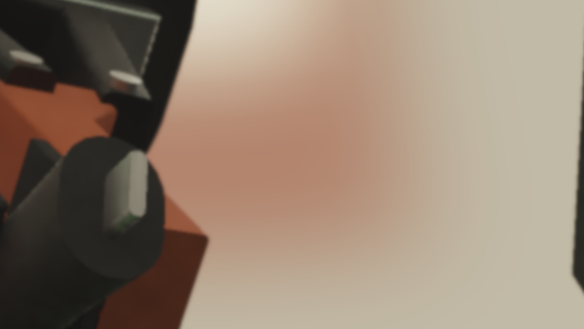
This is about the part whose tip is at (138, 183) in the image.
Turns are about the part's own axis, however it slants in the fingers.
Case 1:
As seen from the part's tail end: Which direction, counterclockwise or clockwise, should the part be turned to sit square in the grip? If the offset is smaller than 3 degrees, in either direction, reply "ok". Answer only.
Clockwise
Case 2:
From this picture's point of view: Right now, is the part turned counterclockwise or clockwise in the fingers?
Clockwise
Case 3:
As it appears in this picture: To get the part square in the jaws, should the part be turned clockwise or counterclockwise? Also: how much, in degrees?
Counterclockwise, 8 degrees
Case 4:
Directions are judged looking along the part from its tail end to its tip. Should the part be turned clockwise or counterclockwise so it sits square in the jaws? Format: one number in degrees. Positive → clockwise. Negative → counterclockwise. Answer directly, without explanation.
8
